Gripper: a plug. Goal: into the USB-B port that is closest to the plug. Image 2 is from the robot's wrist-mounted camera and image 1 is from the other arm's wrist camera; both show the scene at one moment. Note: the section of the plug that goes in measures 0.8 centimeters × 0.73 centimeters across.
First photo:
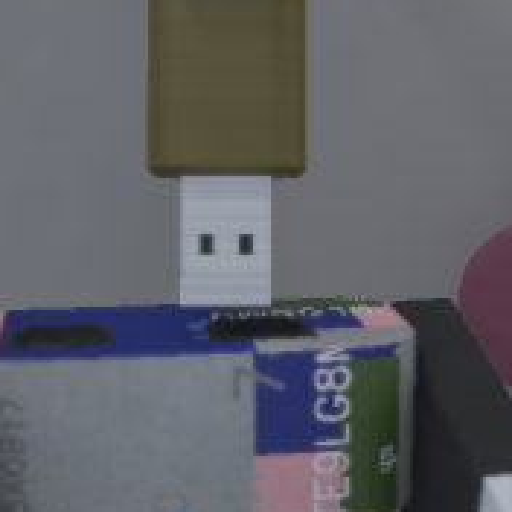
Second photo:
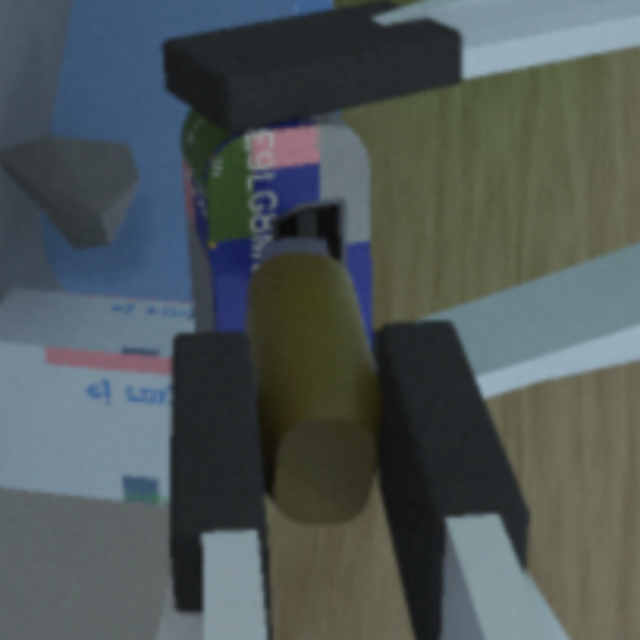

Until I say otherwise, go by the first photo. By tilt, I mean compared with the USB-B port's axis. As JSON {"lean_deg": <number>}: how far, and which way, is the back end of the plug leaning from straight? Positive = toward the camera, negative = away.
{"lean_deg": -11}

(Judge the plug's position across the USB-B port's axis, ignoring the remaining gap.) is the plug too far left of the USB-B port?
yes

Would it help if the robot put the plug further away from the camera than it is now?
No

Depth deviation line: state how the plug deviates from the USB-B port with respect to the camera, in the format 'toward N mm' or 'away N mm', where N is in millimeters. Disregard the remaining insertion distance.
away 2 mm
